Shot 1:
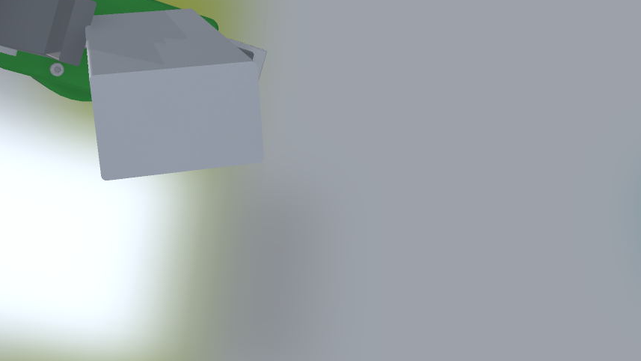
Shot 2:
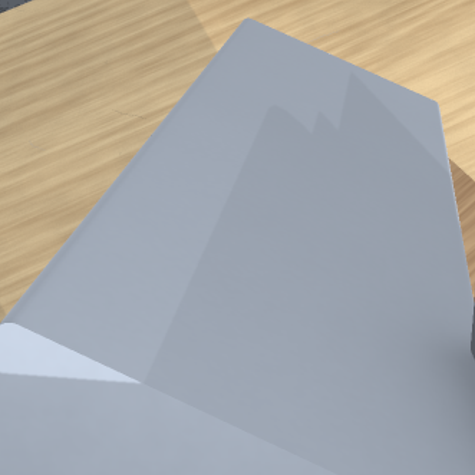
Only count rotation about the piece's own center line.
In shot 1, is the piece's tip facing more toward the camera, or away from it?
Toward

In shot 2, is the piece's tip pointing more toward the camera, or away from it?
Away

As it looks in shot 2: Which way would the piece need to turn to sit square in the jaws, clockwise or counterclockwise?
Counterclockwise

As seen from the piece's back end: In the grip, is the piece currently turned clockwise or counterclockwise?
Clockwise
